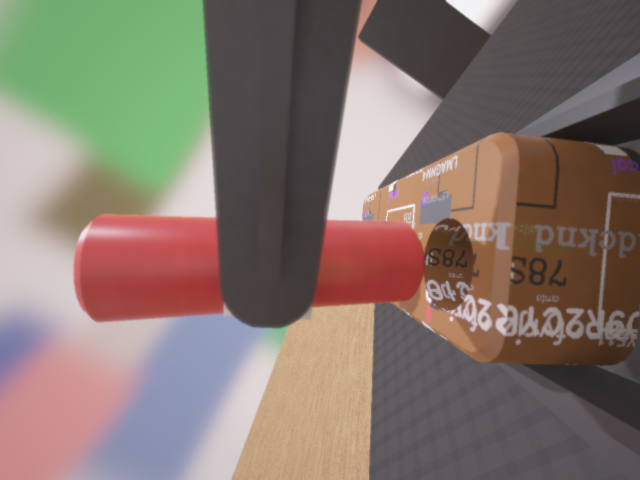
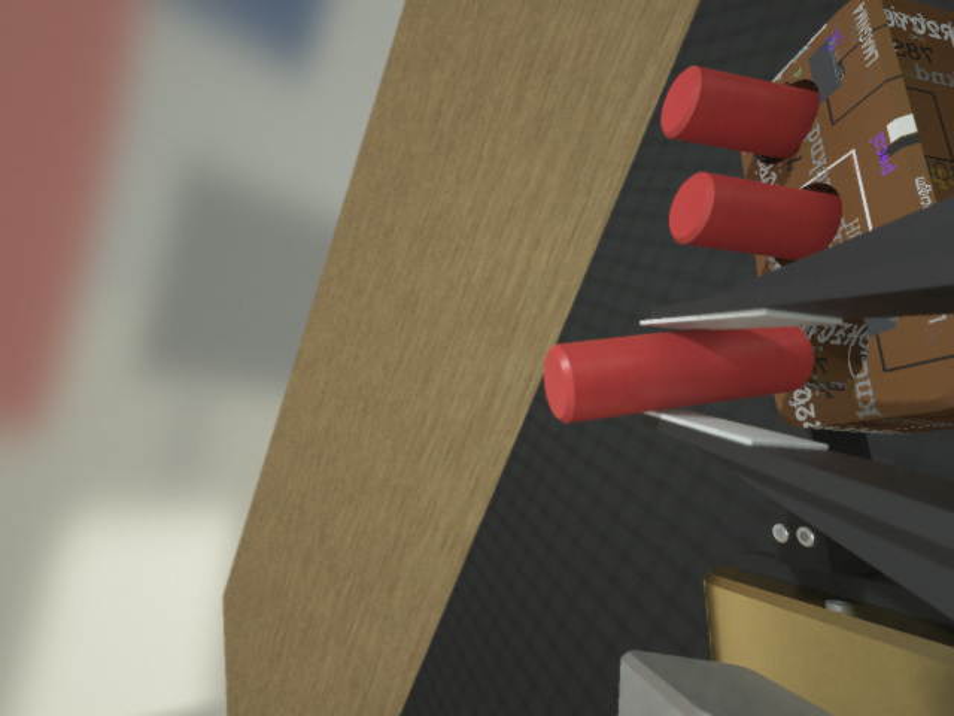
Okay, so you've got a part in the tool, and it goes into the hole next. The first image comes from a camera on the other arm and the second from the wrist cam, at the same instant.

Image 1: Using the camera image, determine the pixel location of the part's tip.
(403, 260)
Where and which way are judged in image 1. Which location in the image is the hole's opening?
(444, 264)
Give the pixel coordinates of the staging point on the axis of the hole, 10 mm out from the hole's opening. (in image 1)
(402, 261)
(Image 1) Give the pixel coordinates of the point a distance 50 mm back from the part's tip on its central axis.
(138, 267)
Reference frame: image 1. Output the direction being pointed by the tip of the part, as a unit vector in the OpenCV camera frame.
[0.95, 0.00, 0.30]
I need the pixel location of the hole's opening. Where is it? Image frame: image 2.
(823, 346)
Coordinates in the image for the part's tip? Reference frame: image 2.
(785, 355)
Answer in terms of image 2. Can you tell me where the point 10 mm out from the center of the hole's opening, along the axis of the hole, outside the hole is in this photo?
(786, 342)
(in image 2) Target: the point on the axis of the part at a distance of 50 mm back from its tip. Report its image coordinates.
(580, 381)
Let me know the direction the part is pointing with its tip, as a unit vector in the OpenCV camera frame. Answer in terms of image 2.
[0.98, -0.11, 0.14]
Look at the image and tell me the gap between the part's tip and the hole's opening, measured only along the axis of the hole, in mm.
11 mm
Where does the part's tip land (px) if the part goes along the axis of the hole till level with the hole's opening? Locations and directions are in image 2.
(827, 359)
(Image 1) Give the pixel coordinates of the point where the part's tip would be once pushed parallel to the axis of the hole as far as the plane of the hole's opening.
(452, 264)
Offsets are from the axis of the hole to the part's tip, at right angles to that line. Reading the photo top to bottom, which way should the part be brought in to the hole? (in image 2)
Toward the top
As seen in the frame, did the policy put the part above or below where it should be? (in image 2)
Below
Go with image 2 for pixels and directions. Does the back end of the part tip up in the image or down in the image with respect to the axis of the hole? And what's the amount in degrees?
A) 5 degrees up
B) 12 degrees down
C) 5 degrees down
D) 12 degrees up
B
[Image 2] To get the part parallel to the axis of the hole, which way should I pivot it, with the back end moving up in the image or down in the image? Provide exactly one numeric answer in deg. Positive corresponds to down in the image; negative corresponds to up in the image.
-12
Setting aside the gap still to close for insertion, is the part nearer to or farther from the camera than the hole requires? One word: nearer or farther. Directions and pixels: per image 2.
nearer
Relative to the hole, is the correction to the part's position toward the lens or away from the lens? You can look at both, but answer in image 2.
Away from the lens
